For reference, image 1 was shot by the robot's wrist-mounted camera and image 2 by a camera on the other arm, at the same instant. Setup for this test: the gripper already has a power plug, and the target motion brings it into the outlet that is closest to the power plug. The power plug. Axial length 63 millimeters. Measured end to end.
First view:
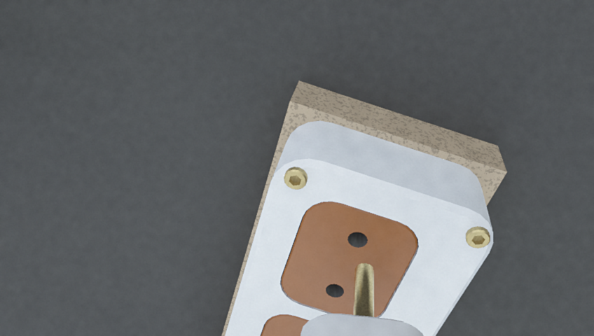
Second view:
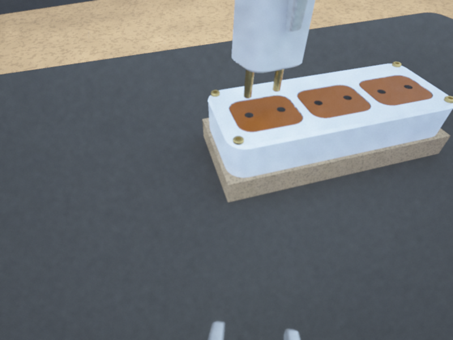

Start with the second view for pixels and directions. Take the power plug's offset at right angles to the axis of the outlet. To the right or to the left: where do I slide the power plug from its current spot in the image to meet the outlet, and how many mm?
To the right, 2.7 mm
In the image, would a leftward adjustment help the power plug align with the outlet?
No
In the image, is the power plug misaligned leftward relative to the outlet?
Yes
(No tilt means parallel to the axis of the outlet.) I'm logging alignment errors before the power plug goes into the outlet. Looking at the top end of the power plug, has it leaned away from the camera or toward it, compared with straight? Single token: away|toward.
away
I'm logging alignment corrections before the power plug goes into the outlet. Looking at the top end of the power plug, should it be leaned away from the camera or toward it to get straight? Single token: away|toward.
toward
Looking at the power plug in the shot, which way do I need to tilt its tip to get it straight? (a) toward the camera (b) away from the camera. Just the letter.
b
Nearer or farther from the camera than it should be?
farther
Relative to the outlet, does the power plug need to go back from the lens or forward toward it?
Forward toward the lens, 3.5 mm.
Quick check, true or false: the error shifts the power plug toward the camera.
False
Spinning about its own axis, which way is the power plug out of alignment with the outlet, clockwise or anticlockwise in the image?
It's out anticlockwise.
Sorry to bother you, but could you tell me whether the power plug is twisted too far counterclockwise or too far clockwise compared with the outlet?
Counterclockwise
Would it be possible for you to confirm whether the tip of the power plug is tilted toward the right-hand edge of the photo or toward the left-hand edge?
It is tilted toward the left-hand edge.
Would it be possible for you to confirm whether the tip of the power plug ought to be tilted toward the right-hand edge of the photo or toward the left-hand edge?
It ought to be tilted toward the right-hand edge.
